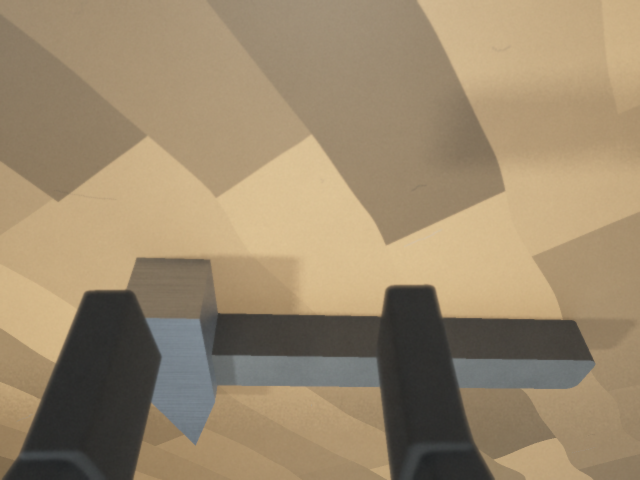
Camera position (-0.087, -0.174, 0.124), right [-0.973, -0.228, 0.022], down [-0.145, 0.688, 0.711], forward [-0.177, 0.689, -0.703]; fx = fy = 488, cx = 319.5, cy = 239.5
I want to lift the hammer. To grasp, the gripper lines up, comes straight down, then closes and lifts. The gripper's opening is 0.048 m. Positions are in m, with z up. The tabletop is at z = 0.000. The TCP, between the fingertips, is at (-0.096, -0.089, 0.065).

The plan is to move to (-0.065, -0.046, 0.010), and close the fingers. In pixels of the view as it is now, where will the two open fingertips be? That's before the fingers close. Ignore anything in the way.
(91, 251) and (234, 249)

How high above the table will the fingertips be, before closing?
0.010 m

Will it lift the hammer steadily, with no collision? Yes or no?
No
